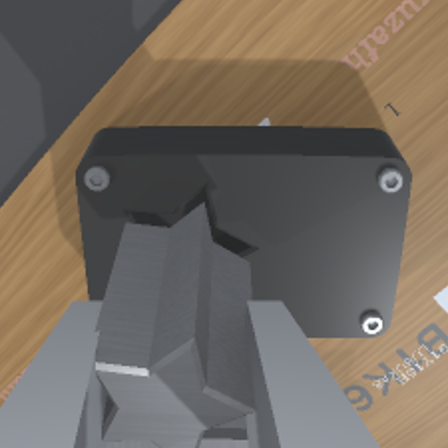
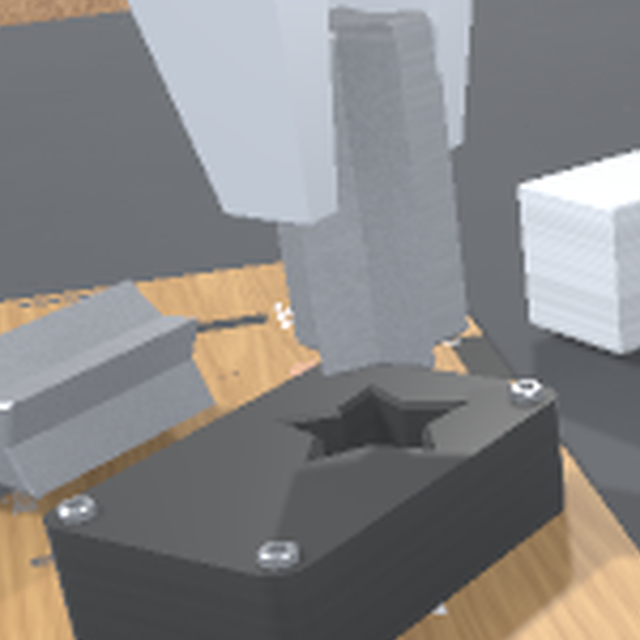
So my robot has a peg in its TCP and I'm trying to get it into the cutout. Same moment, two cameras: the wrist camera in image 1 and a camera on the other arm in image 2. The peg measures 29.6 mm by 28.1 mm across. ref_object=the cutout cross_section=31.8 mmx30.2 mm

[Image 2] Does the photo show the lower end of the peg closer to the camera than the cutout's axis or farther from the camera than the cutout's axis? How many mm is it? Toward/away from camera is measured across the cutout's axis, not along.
3 mm closer
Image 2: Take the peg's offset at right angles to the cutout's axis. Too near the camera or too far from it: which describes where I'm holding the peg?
Too near the camera.
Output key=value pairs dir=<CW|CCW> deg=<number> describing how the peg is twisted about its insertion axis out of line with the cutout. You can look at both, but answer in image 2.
dir=CW deg=2
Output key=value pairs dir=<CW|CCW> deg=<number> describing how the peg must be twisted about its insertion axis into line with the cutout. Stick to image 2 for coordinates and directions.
dir=CCW deg=2
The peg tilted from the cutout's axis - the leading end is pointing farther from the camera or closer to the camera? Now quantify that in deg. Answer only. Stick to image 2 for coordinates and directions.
0°
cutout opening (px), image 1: (185, 248)
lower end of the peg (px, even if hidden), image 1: (182, 258)
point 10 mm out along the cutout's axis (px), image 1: (183, 268)
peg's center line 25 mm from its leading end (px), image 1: (174, 320)
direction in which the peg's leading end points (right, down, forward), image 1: [0.06, -0.53, 0.85]
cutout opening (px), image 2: (371, 422)
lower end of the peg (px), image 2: (382, 350)
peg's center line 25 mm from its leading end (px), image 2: (362, 199)
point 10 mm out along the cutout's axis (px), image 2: (363, 367)
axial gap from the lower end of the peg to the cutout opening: 14 mm
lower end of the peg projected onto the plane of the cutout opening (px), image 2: (393, 426)
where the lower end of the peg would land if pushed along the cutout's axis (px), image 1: (185, 230)
